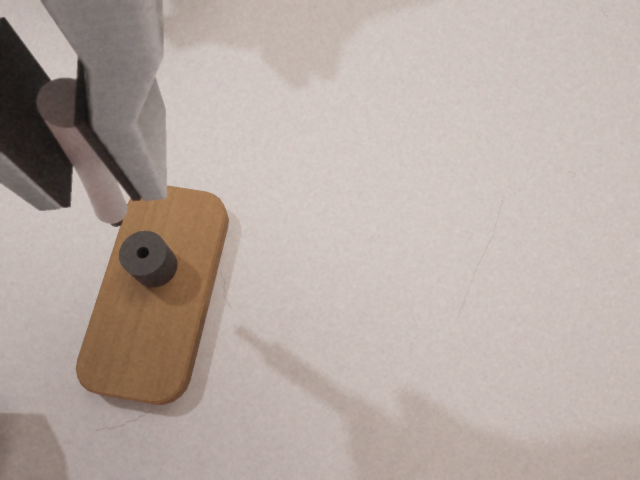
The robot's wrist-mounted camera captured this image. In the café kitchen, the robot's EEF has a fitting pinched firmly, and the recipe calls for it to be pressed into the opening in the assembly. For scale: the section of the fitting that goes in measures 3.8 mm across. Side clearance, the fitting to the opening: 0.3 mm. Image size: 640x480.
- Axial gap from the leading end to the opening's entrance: 26.3 mm
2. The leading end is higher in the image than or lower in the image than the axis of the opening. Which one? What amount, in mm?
1.0 mm higher
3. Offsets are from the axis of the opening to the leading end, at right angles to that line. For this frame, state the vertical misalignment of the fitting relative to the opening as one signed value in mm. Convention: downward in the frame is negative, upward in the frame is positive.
+1.0 mm
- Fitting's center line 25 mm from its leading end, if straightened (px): (81,183)
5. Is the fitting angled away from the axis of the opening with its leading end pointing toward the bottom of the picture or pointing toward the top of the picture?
Up
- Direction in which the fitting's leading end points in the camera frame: [-0.26, 0.20, 0.94]
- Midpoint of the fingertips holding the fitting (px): (103,156)
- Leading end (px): (116,221)
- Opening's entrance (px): (142,252)
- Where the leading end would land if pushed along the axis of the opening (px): (142,249)
